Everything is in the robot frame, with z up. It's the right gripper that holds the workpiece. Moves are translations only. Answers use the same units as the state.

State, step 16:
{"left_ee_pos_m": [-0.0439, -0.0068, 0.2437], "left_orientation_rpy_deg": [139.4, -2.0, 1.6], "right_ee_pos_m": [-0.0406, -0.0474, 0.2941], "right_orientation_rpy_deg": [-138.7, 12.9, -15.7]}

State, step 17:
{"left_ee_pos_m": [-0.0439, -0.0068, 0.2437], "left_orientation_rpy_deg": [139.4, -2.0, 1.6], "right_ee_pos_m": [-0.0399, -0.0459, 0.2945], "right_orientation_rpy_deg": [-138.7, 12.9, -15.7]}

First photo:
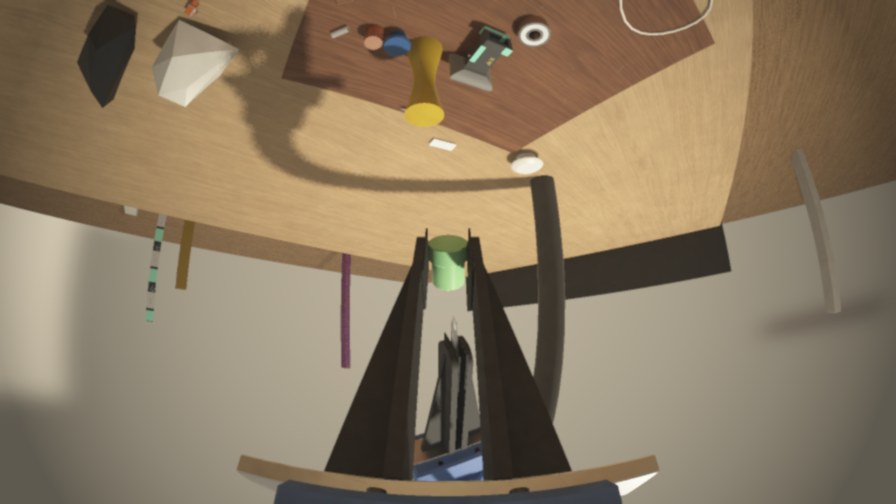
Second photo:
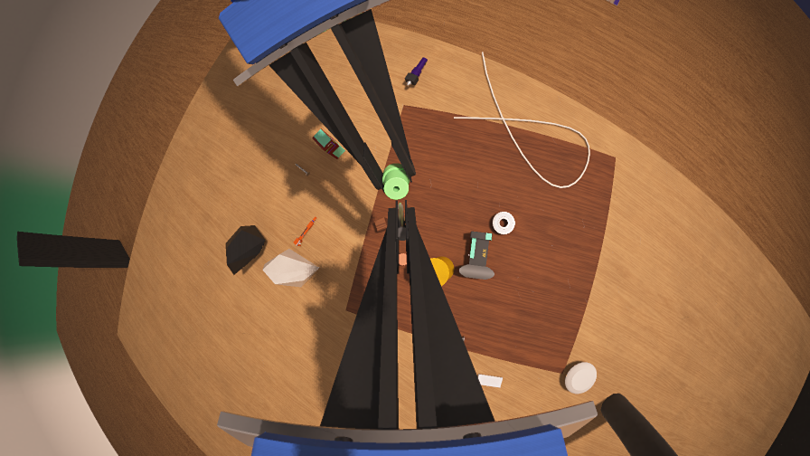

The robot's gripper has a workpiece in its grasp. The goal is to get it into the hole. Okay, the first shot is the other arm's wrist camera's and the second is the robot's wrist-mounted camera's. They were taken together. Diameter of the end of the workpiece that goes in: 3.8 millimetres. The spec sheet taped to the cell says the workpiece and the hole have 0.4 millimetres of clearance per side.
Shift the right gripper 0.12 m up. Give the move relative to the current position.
[0.0000, 0.0000, 0.1200]

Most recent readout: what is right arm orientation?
[-138.7, 12.9, -15.7]

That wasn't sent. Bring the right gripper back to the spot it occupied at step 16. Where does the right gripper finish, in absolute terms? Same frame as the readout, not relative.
[-0.0406, -0.0474, 0.2941]
